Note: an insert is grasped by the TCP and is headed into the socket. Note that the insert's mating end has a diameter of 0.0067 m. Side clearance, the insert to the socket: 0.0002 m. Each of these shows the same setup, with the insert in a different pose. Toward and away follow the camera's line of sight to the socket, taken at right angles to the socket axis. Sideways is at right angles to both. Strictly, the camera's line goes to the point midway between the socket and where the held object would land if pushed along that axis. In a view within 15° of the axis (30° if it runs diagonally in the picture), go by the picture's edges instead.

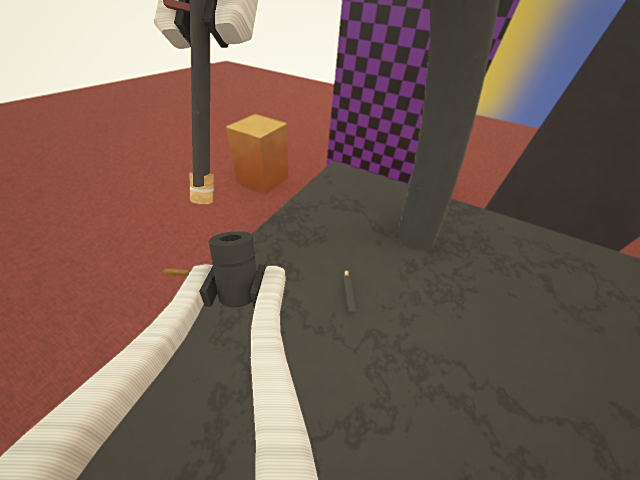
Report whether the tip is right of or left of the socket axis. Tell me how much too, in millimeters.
Left, 7 mm
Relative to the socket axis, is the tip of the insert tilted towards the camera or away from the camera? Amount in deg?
Away, 6°
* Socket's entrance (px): (231, 237)

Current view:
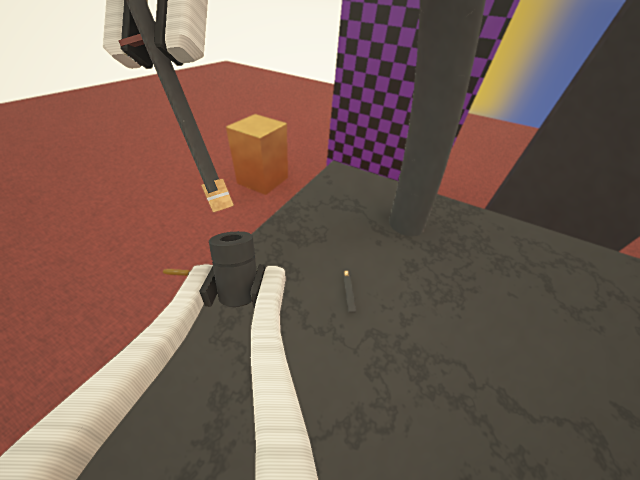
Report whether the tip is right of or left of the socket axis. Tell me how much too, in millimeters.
Left, 1 mm
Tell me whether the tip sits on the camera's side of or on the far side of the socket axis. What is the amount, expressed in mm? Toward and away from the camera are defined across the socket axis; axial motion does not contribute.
Camera's side, 1 mm
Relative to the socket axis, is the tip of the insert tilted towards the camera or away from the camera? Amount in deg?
Towards, 10°
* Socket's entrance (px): (231, 237)

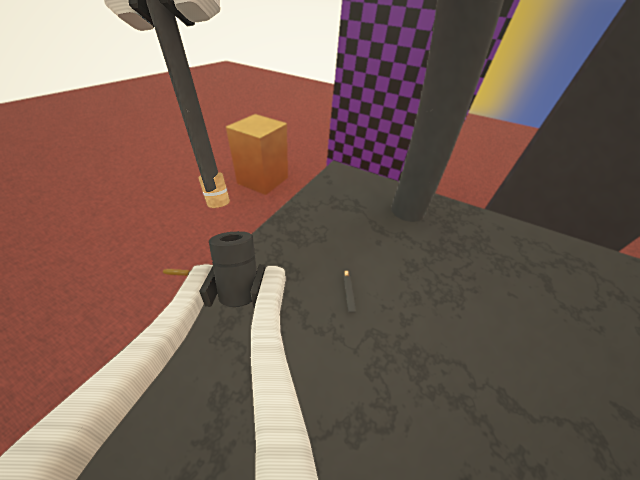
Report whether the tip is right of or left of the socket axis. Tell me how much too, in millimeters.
Left, 2 mm
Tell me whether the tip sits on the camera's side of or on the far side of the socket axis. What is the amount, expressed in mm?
Camera's side, 3 mm
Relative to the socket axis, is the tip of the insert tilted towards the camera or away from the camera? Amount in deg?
Away, 9°
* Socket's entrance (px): (231, 237)

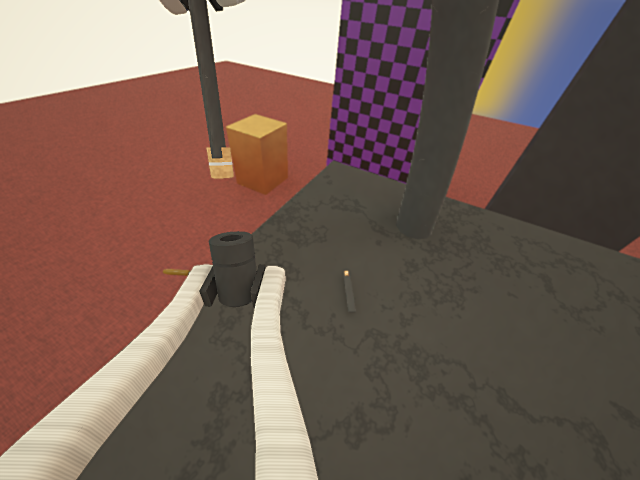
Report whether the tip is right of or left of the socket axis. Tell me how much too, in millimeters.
0 mm
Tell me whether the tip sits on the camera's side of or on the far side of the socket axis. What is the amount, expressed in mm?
0 mm
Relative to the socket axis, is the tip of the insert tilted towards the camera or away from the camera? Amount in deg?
0°
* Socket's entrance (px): (231, 237)

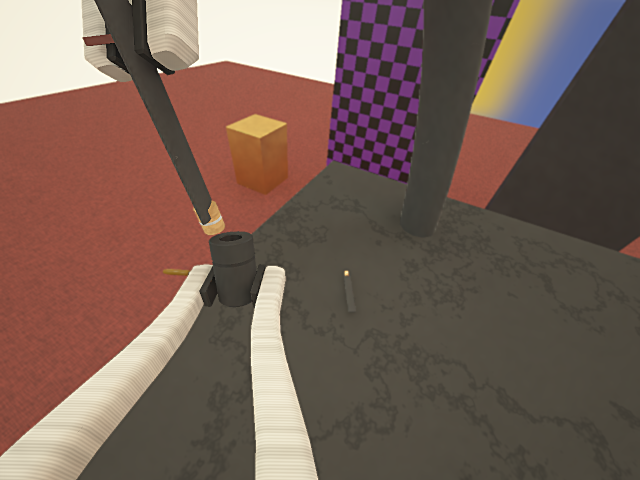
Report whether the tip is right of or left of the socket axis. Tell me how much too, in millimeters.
Left, 5 mm
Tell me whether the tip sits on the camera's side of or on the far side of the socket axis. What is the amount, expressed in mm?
0 mm
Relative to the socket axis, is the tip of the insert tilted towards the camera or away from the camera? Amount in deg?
Away, 16°
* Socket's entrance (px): (231, 237)

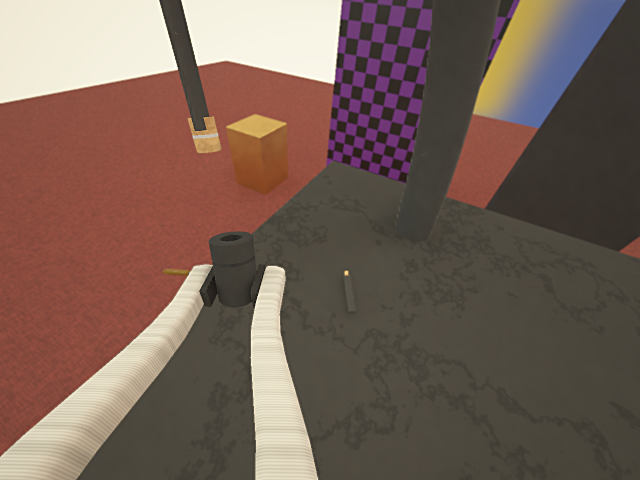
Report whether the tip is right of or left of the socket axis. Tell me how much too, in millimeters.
Left, 3 mm
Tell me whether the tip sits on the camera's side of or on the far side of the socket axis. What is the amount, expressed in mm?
Camera's side, 2 mm
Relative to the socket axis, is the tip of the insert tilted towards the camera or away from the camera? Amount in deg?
Away, 7°
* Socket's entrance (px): (231, 237)

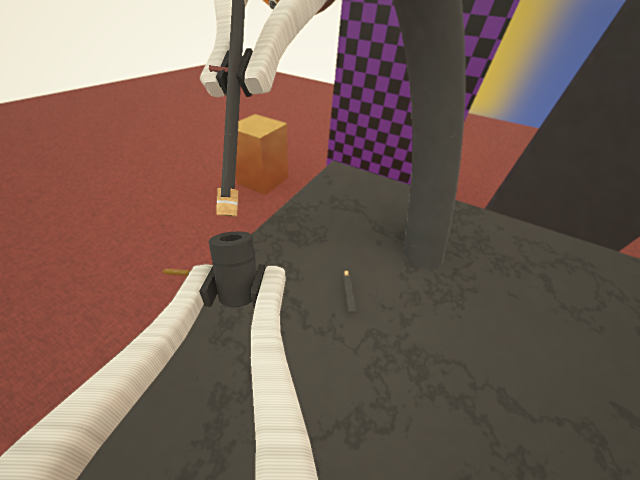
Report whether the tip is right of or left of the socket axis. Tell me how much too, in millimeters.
0 mm
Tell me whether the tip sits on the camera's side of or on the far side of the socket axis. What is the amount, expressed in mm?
Far side, 4 mm
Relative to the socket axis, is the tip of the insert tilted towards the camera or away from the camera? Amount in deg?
Towards, 17°
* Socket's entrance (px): (231, 237)

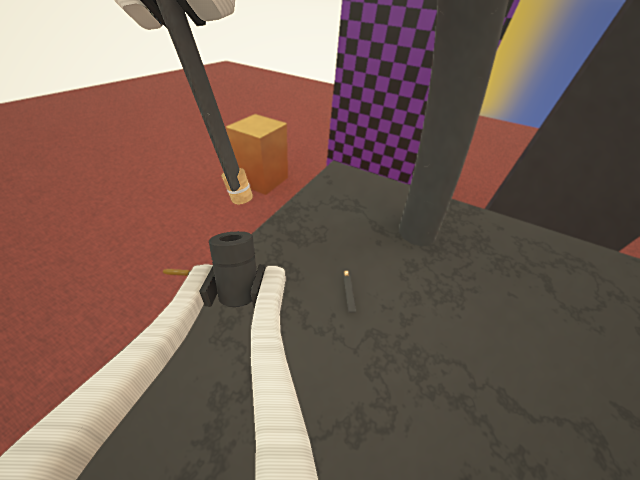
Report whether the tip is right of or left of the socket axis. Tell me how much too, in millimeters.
Right, 5 mm
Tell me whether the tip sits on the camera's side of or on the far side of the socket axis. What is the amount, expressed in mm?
Camera's side, 3 mm
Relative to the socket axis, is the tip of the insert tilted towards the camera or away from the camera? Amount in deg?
Away, 18°
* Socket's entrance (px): (231, 237)
